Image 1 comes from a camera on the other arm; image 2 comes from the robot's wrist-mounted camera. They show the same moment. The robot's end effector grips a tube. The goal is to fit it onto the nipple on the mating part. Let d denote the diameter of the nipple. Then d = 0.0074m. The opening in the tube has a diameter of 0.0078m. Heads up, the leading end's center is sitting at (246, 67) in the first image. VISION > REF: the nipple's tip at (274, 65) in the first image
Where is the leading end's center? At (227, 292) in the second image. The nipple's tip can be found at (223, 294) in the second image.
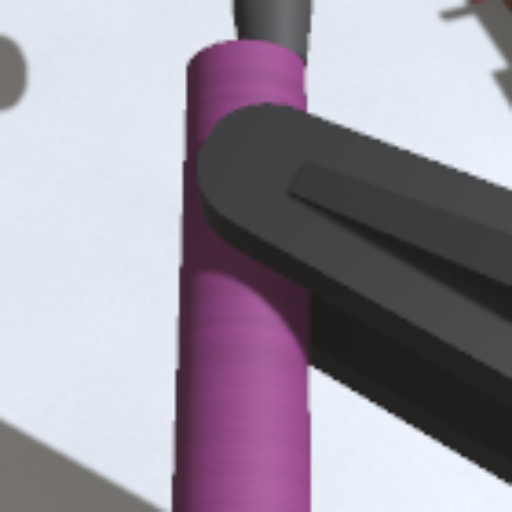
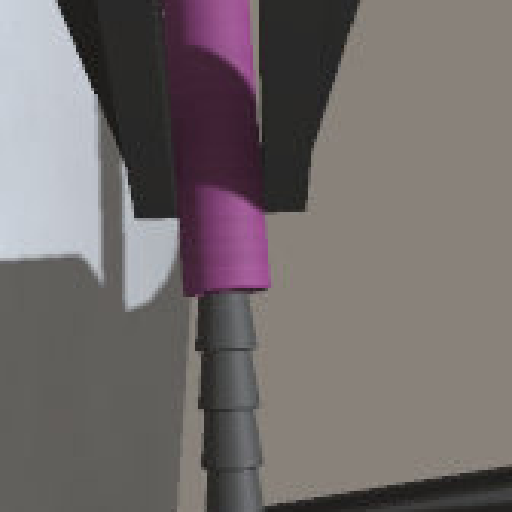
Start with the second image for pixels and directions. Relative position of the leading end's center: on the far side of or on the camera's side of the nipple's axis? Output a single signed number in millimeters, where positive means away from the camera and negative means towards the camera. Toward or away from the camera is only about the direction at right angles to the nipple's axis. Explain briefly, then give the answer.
The second image: leading end at (227, 292), nipple at (223, 294)
The first image: leading end at (246, 67), nipple at (274, 65)
Let g be the gap along the axis, d the offset away from the second image's camera, and s the offset to the right in the second image
s ≈ 0.4 mm
In the second image it looks 0.2 mm out along the axis: 1.0 g - 0.05 d = 0.2
In the first image it looks -2.4 mm across the axis (right is positive): -1.0 d + 0.01 s = -2.4
Solving: g = 0.3 mm, d = 2.4 mm
=> 2.4
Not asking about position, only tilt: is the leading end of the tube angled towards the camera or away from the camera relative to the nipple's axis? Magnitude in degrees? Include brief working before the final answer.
Leading end at (227, 292)
30 mm back along its center line: (208, 47)
If it were straight, that would be at (214, 45)
The difference has a component of 1.7 px away from the camera
At about 1.97 px/mm, that's 1.7 / 1.97 = 0.9 mm
Its rear end leans asin(0.9 / 30) = 2° that way, so its leading end points towards the camera
=> towards, 2°
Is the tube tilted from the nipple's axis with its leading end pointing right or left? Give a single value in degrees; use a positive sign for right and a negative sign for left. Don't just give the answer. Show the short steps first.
Leading end at (227, 292)
30 mm back along its center line: (208, 47)
If it were straight, that would be at (214, 45)
The difference has a component of 5.8 px left
At about 8.32 px/mm, that's 5.8 / 8.32 = 0.7 mm
Its rear end leans asin(0.7 / 30) = 1° that way, so its leading end points right
=> 1
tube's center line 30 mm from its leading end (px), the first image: (242, 403)
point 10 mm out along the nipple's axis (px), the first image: (277, 167)
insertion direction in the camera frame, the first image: [0.02, -0.82, 0.57]
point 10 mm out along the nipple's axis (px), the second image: (219, 210)
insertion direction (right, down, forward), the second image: [0.05, 1.00, -0.04]
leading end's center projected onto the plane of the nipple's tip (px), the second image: (227, 295)
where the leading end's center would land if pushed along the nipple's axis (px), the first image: (246, 64)
